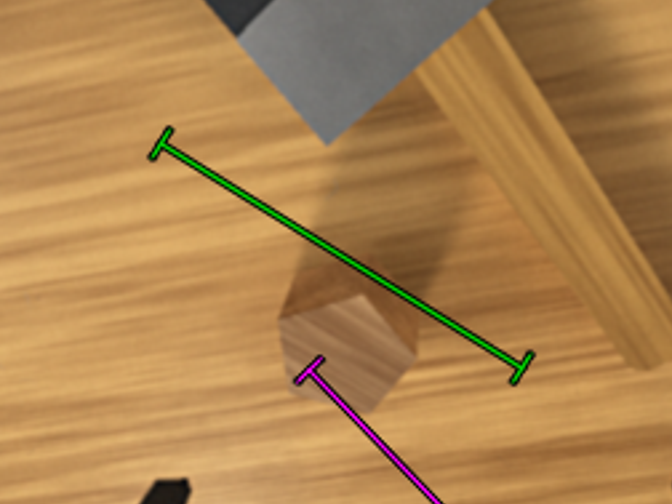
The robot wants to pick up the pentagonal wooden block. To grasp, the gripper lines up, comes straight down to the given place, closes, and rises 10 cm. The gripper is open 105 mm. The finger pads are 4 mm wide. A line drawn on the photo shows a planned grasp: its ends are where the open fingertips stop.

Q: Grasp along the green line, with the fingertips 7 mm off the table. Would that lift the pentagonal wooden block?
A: No.
